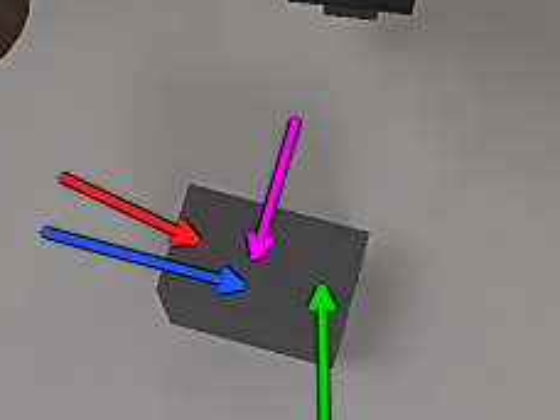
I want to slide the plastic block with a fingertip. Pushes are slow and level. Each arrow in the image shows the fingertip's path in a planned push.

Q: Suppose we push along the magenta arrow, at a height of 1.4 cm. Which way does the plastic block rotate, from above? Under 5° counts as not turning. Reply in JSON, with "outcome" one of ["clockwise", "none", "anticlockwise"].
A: {"outcome": "anticlockwise"}

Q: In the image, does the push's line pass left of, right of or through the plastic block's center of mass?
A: Left of it

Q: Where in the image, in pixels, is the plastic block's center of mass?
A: [264, 280]

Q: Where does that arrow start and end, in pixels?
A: From [295, 120] to [255, 256]
